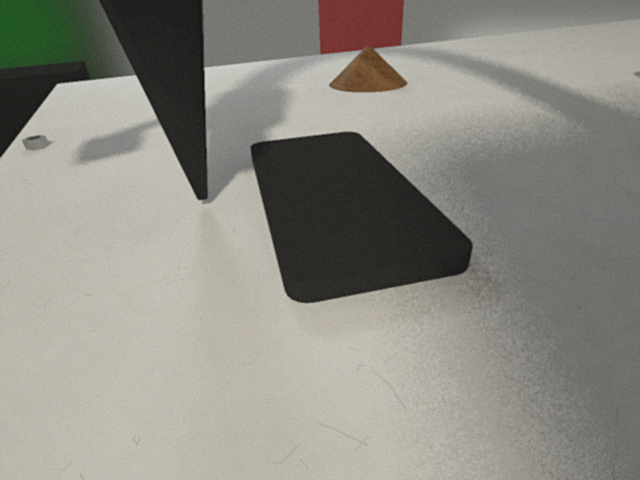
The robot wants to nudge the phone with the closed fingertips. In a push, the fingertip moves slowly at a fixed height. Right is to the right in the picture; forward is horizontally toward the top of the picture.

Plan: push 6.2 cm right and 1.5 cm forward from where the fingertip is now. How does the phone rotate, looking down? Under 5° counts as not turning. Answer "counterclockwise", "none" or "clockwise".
clockwise
